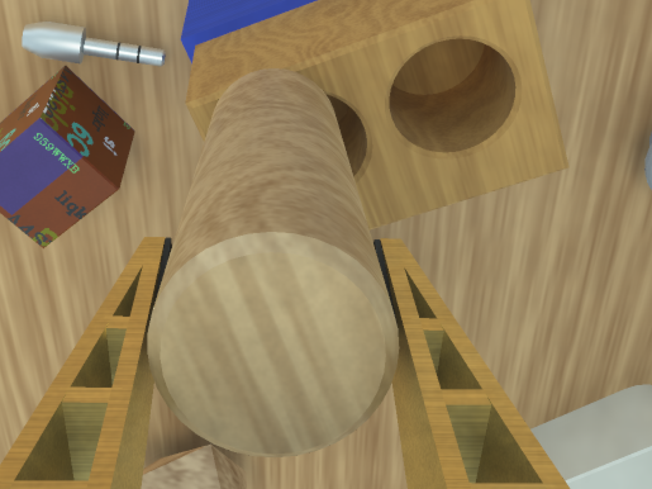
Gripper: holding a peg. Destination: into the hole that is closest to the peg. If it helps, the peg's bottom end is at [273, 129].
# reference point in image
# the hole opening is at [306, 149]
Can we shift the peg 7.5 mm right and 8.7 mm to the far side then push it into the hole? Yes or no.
No. Tilt the peg's tail end 14° to the far side, pivoting on its tip. Then make that move, and slide it straight in.
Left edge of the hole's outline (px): [245, 152]
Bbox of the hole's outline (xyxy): [245, 93, 367, 200]
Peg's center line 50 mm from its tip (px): [273, 197]
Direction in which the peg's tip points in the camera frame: [0.01, -0.30, 0.95]
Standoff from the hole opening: 4.9 mm
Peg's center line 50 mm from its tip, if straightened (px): [277, 256]
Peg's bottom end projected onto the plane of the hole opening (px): [273, 119]
